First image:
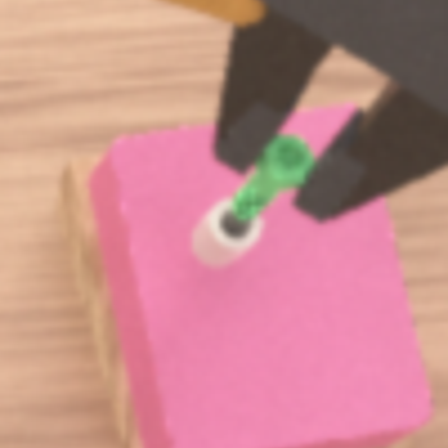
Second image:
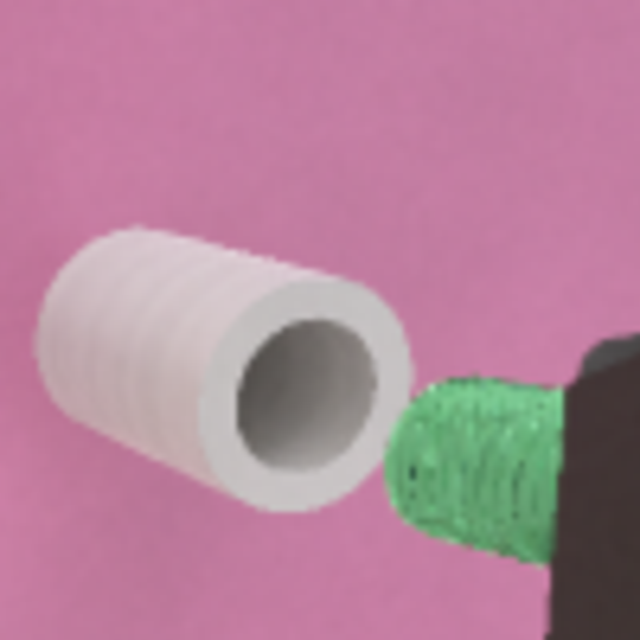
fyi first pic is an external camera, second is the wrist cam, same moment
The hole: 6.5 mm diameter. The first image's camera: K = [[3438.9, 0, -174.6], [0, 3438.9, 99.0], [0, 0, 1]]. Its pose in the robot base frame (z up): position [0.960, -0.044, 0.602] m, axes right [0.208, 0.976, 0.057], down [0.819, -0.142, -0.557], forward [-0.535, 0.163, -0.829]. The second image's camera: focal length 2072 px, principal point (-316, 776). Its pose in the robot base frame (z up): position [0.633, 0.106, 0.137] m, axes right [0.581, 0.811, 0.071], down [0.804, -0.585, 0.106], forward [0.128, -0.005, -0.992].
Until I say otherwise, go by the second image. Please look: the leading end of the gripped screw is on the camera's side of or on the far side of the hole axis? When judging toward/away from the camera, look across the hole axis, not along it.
Camera's side

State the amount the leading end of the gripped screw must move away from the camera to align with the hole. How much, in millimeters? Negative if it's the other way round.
0.9

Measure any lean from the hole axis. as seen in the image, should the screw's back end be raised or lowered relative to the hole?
it should be lowered.

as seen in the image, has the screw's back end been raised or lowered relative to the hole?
it's been raised.
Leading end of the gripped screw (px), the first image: (246, 205)
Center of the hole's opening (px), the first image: (236, 223)
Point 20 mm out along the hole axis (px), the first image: (261, 197)
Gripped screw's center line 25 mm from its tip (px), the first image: (285, 162)
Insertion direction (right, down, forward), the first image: [-0.12, 0.27, 0.96]
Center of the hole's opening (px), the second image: (306, 397)
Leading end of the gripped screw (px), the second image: (451, 456)
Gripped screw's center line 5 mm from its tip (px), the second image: (540, 474)
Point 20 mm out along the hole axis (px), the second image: (624, 514)
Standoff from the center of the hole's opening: 11.7 mm
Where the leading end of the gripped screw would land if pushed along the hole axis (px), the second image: (285, 395)
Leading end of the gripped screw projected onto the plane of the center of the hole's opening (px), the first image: (231, 220)

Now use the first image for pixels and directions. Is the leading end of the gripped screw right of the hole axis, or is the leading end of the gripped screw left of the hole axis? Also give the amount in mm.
Left, 0.8 mm
